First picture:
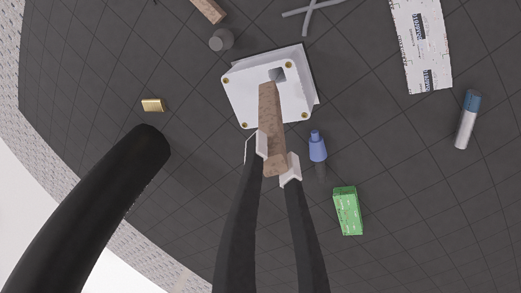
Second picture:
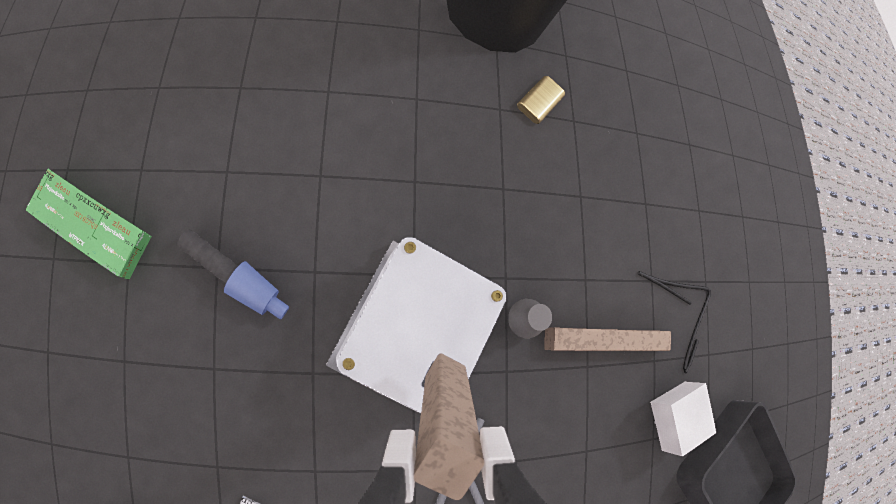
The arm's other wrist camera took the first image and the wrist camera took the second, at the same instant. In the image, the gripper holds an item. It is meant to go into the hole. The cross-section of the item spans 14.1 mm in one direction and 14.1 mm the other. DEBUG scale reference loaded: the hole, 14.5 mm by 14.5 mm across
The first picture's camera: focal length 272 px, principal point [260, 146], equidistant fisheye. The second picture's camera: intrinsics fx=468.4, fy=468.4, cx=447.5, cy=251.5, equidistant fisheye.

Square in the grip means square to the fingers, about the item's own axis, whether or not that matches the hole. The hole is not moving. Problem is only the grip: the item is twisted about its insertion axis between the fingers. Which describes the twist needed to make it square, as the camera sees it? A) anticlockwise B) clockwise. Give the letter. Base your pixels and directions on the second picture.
A
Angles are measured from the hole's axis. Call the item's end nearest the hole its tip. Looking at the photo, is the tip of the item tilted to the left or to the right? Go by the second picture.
To the right.
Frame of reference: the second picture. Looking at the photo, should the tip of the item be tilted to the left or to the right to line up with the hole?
To the left.
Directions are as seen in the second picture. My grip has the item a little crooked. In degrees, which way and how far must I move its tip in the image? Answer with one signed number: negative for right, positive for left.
13°
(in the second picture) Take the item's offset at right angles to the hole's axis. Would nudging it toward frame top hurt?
Yes
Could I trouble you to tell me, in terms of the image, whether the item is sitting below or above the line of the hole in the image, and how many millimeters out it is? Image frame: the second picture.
Above, 4.9 mm
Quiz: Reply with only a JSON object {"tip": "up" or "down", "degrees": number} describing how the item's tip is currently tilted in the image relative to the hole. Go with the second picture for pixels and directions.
{"tip": "up", "degrees": 11}
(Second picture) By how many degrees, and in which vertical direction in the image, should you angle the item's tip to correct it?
11° down
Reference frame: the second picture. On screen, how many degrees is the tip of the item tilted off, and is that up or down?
11°, up
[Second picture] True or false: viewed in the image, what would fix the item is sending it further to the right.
True
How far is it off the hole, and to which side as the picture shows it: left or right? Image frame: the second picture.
2.1 mm to the left
